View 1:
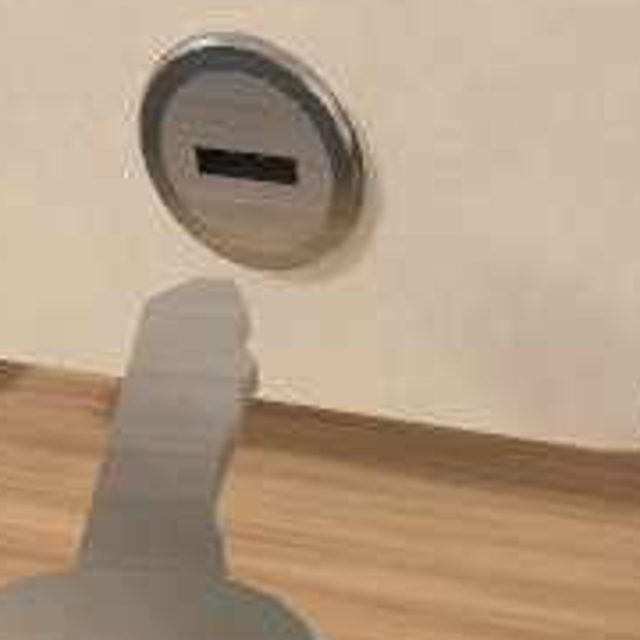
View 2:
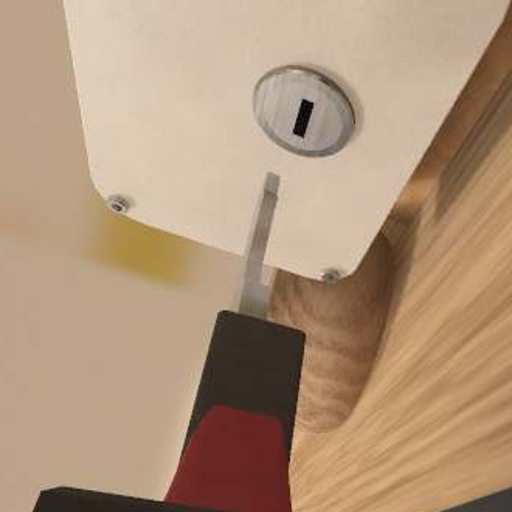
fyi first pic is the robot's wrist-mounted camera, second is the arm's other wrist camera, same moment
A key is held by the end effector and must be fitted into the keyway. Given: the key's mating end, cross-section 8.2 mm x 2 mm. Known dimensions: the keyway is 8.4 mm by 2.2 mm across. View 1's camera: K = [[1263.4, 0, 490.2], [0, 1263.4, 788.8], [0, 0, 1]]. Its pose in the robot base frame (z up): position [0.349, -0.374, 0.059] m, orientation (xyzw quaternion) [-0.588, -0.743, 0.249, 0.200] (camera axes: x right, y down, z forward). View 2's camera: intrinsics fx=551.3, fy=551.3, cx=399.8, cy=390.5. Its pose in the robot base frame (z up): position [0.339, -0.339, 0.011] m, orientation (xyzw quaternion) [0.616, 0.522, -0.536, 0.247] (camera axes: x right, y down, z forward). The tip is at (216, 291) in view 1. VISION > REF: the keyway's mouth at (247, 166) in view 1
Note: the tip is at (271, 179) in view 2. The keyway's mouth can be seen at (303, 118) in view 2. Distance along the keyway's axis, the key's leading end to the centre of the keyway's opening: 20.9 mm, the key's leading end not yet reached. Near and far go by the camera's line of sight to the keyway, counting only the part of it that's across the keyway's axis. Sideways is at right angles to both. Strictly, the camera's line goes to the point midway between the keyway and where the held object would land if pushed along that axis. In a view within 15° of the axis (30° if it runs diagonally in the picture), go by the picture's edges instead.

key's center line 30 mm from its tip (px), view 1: (146, 618)
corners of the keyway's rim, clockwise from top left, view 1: (194, 145), (296, 158), (299, 186), (199, 173)
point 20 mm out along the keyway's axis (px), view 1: (148, 303)
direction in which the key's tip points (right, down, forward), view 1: [0.00, -0.81, 0.58]
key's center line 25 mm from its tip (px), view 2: (245, 293)
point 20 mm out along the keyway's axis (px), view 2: (280, 203)
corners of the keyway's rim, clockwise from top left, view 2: (302, 97), (314, 103), (303, 138), (292, 133)
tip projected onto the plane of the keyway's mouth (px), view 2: (297, 87)
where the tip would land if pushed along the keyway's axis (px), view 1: (313, 144)
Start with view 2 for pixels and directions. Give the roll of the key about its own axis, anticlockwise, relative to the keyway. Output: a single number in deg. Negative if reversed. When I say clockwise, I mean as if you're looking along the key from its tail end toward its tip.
-5
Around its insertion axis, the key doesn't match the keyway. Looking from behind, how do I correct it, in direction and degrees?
Counter-clockwise by 5°
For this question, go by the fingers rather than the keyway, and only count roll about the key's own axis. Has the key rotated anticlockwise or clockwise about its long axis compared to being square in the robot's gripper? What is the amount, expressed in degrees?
clockwise, 5°
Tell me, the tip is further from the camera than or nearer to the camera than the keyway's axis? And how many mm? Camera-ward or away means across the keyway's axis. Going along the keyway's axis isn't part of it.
nearer, 5.8 mm
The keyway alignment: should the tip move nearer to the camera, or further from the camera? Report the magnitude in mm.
further, 5.8 mm
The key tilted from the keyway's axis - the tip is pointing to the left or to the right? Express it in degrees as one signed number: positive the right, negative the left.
-2
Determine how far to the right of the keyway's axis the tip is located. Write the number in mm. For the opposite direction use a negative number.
-2.3
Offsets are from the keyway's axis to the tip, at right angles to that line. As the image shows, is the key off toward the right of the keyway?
No
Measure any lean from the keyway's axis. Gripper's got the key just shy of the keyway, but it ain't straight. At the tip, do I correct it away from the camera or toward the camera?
Toward
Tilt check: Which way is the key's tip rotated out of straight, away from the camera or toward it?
The tip is rotated 13° away from the camera.
